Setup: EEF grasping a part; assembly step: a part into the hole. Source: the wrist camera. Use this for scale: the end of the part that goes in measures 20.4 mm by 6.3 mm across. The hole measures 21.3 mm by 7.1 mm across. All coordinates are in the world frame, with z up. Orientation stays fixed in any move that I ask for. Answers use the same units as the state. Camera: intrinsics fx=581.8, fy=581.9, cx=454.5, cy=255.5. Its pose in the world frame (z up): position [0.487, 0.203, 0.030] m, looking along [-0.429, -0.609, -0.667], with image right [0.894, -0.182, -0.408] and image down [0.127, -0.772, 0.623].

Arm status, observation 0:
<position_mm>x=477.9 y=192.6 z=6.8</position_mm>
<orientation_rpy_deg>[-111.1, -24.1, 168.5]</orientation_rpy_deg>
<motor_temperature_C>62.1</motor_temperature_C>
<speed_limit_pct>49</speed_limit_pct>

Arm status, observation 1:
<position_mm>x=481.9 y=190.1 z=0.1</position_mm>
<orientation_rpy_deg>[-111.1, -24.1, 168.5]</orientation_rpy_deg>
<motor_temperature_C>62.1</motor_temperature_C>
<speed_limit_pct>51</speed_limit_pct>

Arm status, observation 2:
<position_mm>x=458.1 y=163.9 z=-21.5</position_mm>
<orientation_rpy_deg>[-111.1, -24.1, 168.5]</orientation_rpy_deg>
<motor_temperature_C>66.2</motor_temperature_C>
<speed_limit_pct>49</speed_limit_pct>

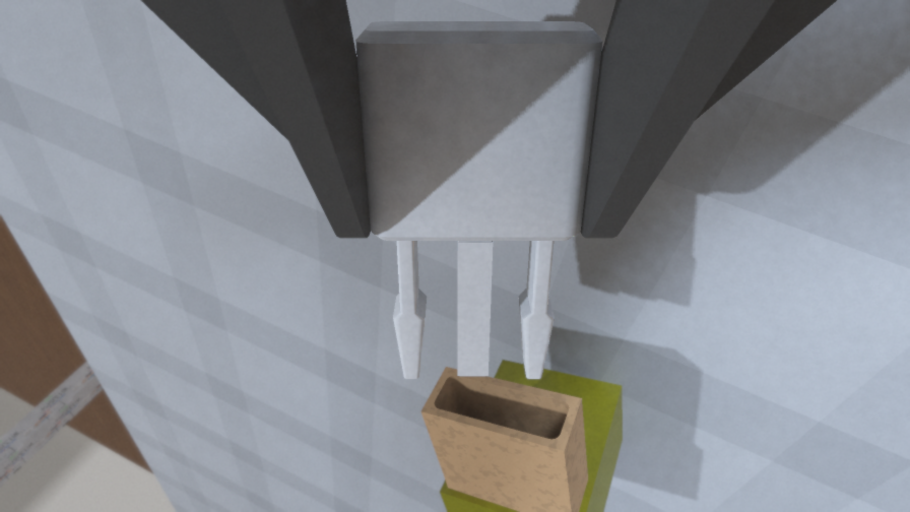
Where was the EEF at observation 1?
x=481.9 y=190.1 z=0.1
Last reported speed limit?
49%
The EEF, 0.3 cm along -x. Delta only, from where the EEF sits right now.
x=-3.0 y=0.0 z=0.0
